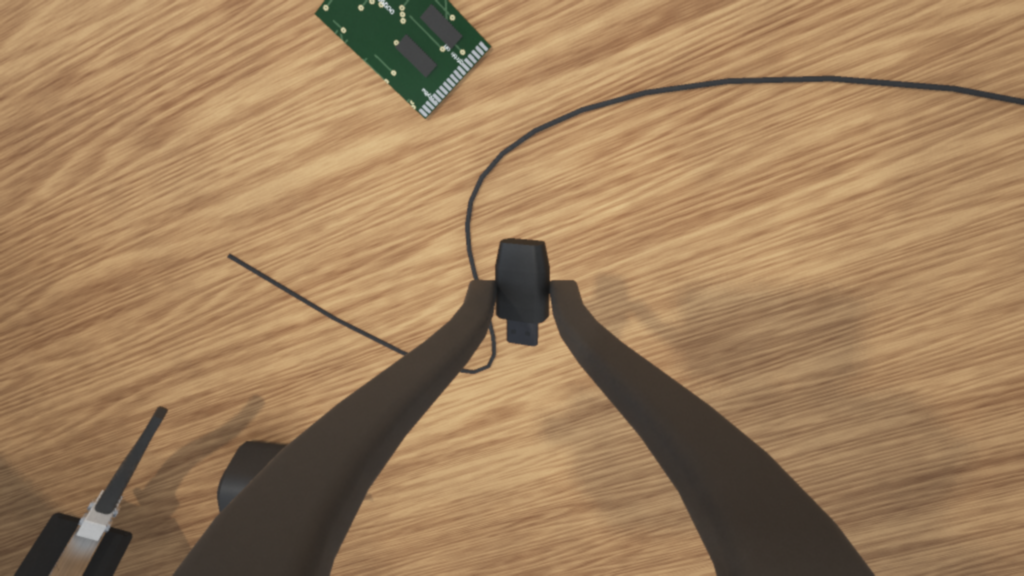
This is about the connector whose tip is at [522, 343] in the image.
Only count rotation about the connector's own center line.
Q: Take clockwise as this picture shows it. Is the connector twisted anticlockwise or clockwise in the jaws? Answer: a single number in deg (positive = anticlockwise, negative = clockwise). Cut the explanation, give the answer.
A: -21
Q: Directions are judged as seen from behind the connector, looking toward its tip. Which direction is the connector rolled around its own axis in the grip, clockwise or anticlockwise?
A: clockwise
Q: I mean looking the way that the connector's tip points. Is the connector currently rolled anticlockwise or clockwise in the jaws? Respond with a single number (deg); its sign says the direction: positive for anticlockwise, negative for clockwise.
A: -21
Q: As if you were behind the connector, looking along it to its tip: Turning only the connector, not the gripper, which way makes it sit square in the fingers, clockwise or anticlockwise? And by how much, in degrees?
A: 21° anticlockwise
